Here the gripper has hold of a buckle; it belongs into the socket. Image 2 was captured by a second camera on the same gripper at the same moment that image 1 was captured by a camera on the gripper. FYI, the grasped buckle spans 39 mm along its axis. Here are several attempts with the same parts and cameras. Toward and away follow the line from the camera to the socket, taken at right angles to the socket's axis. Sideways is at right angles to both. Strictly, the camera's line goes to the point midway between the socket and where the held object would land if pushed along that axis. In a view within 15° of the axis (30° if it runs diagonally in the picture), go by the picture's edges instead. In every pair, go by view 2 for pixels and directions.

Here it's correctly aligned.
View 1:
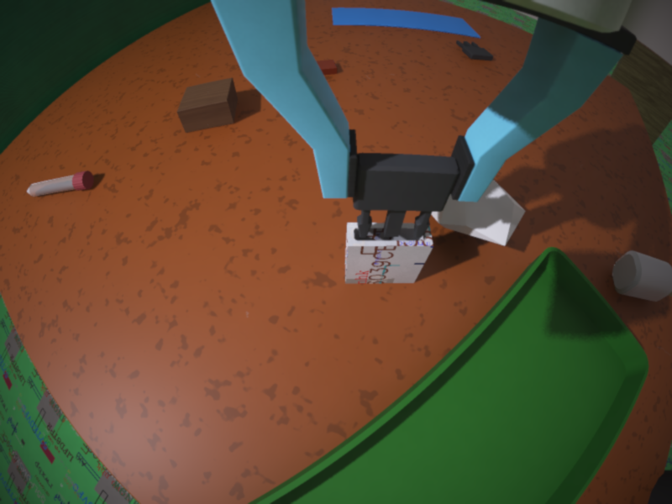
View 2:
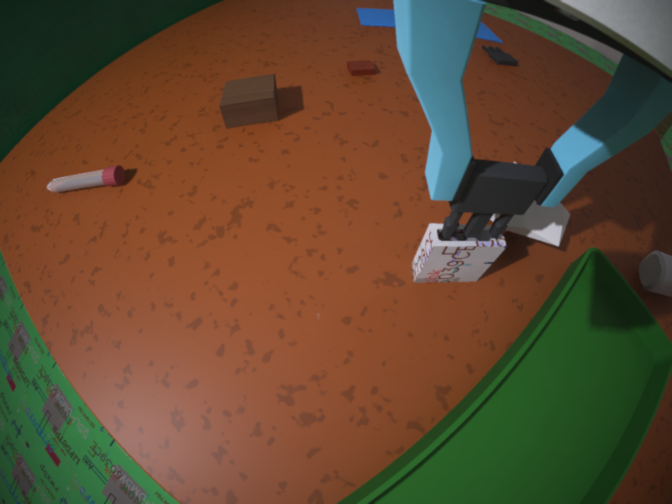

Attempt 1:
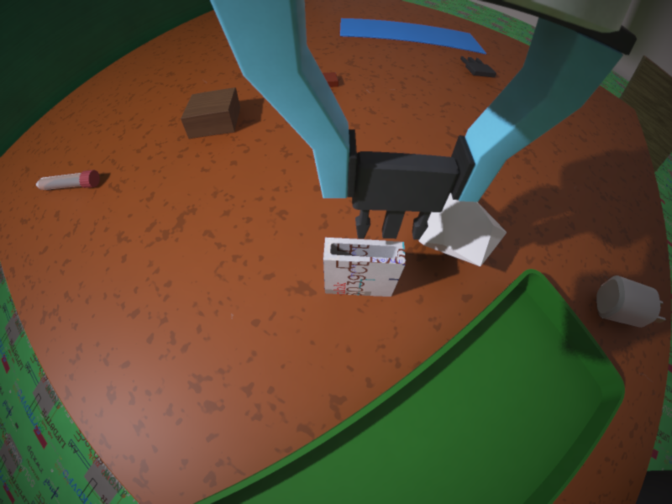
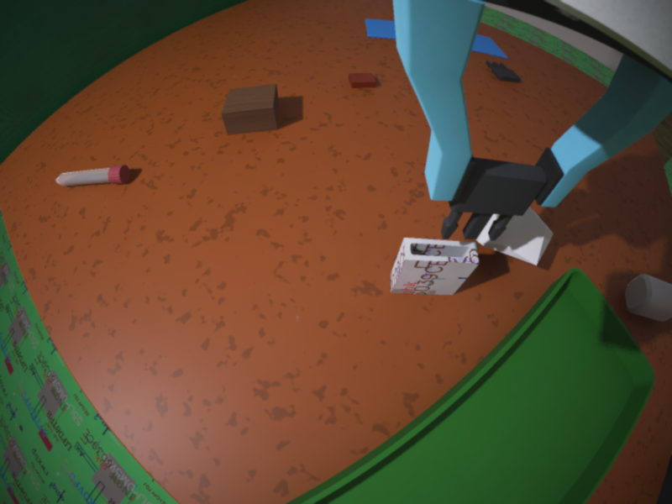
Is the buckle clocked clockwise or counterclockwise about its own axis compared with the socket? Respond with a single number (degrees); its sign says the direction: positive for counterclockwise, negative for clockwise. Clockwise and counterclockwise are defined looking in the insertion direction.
3

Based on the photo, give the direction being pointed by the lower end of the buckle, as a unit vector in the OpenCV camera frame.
[-0.03, 0.51, 0.86]

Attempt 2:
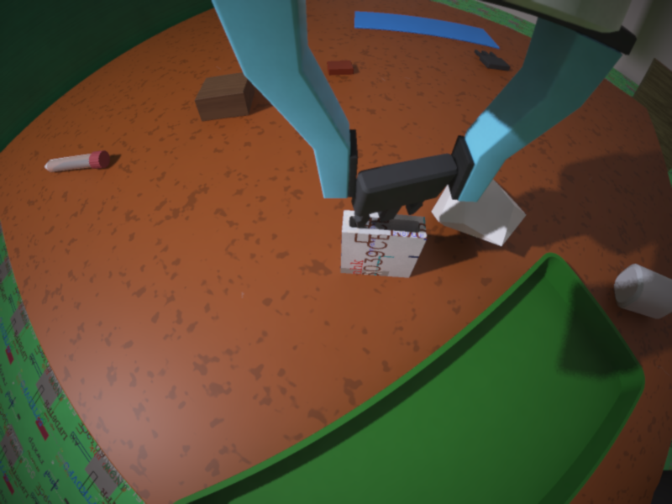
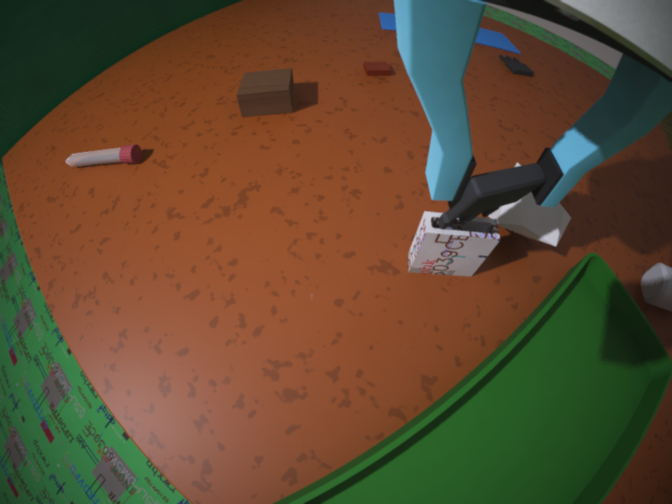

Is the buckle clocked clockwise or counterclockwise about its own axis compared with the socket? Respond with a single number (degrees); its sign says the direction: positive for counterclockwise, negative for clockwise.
22

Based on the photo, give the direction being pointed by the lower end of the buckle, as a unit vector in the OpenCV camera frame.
[-0.05, 0.23, 0.97]

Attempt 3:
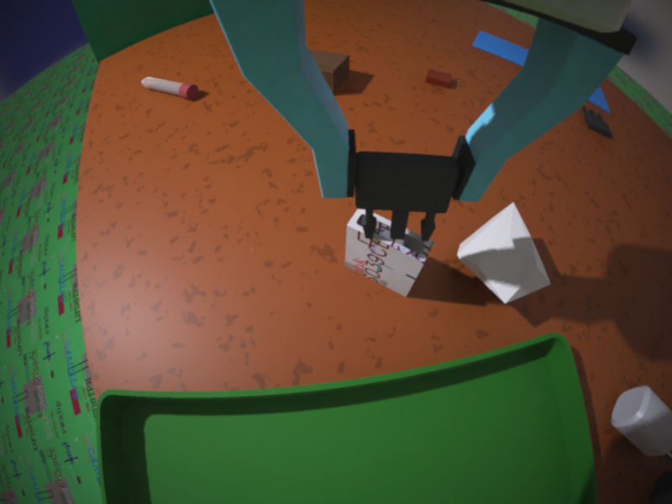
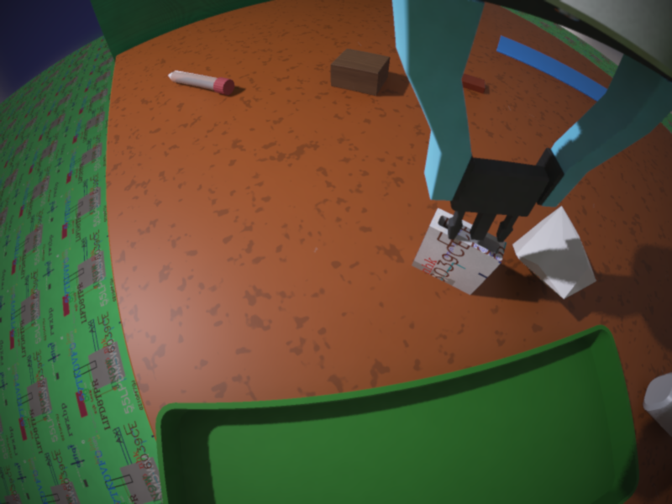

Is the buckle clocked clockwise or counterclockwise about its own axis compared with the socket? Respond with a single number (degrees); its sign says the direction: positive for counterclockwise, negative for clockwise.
24

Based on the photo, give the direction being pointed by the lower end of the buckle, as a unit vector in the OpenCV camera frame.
[0.07, 0.53, 0.85]

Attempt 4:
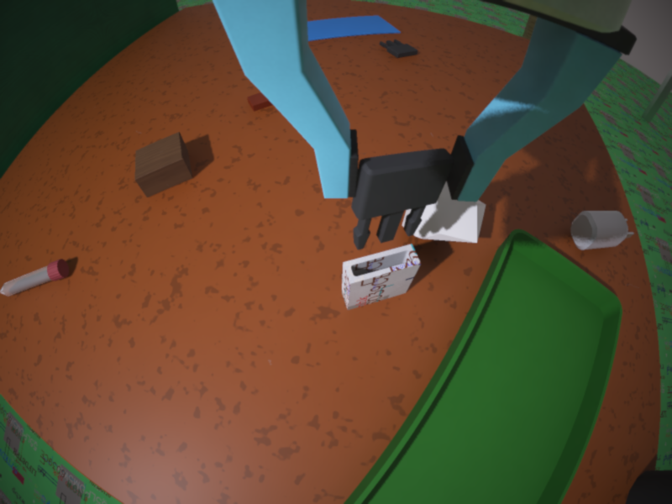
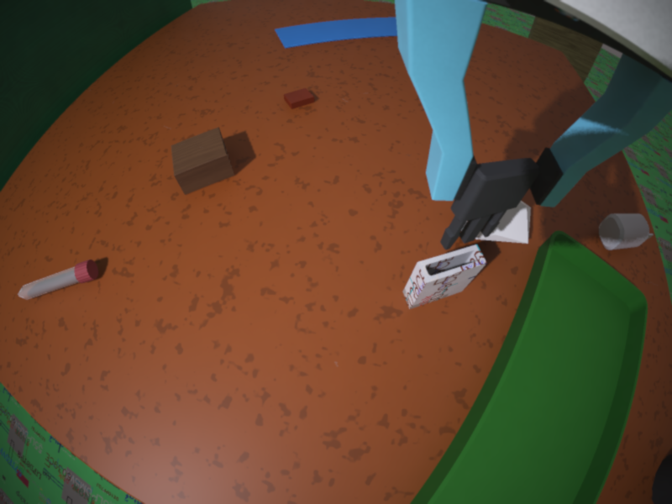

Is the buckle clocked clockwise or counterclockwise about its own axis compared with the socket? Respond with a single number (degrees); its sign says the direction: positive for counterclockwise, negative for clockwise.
4

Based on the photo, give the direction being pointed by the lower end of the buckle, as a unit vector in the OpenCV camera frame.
[-0.09, 0.56, 0.82]

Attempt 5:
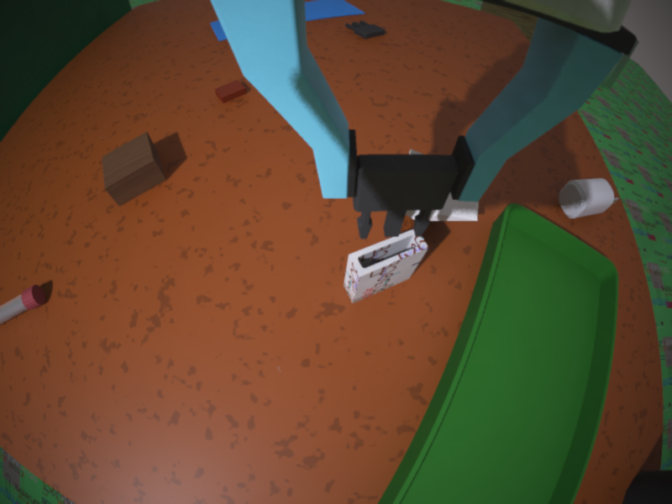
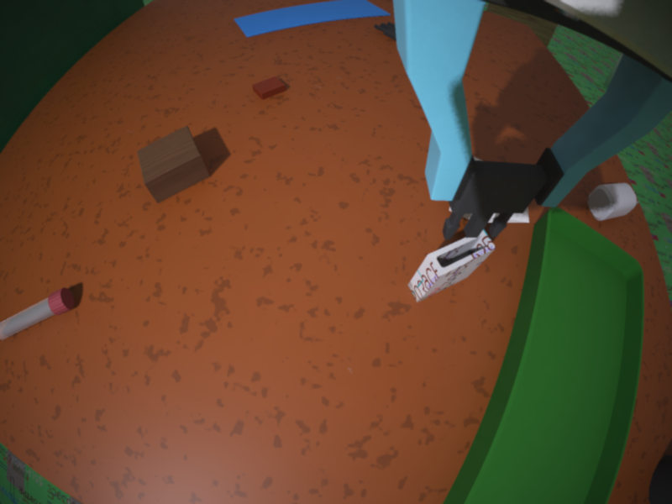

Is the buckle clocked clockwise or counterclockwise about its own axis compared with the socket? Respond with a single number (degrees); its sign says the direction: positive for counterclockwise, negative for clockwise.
-21

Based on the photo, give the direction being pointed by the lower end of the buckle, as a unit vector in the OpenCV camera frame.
[0.00, 0.49, 0.87]
